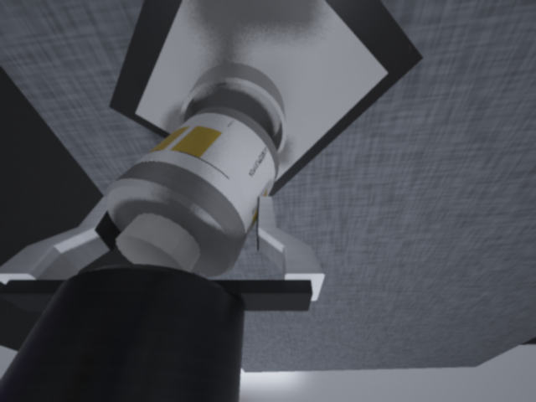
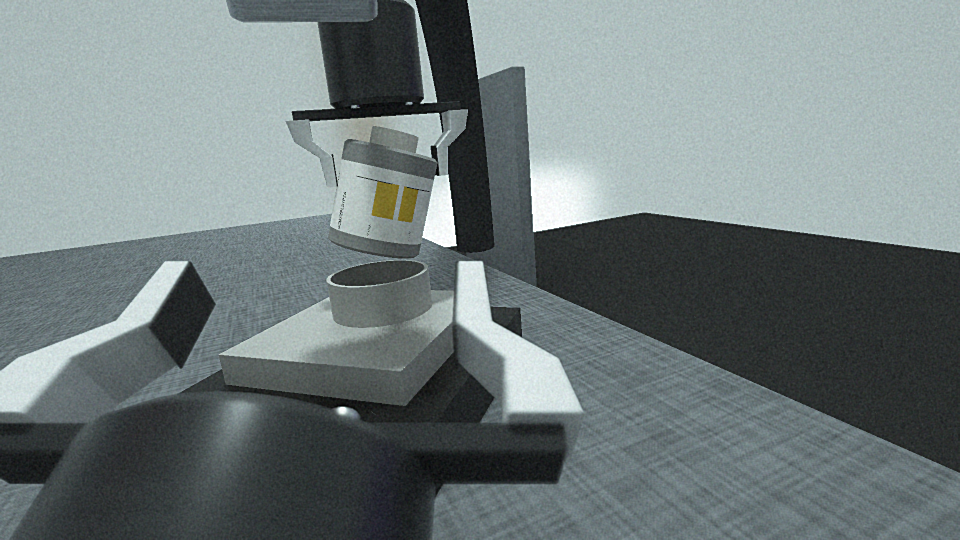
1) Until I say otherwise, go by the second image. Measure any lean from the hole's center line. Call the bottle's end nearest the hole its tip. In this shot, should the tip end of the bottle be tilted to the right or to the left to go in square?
It should be tilted to the right.
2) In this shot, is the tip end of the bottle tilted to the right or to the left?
It's tilted to the left.
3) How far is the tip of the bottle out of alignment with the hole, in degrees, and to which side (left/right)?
18 degrees, left
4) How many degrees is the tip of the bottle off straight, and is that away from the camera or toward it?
2°, toward the camera
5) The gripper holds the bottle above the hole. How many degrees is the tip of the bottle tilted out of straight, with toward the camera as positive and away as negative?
+2°
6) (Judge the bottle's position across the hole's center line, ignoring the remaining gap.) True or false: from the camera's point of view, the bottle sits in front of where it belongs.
False
